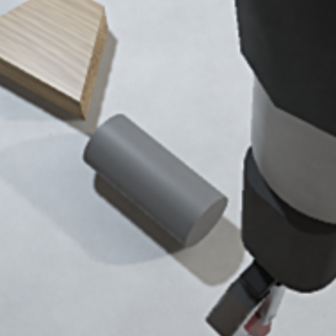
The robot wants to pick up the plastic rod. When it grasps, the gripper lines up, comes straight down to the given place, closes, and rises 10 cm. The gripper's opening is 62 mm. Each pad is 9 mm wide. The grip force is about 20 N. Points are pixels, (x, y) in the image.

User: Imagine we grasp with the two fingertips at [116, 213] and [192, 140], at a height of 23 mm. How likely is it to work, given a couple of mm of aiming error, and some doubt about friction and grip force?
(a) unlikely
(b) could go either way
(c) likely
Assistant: b
